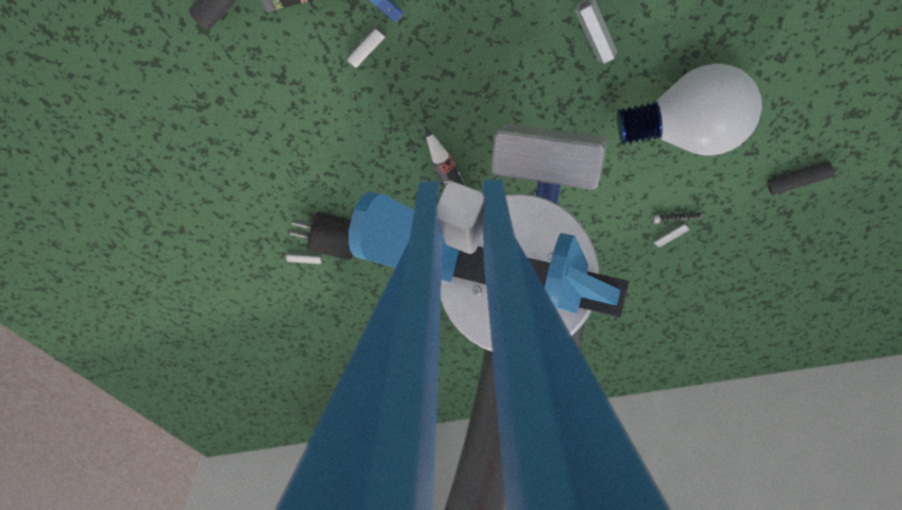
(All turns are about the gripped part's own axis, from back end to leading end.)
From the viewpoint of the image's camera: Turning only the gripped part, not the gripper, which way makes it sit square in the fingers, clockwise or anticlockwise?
anticlockwise

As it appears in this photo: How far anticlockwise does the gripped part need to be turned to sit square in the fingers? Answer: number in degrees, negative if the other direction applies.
24

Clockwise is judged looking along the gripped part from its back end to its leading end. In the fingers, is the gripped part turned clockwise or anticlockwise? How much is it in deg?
clockwise, 24 deg
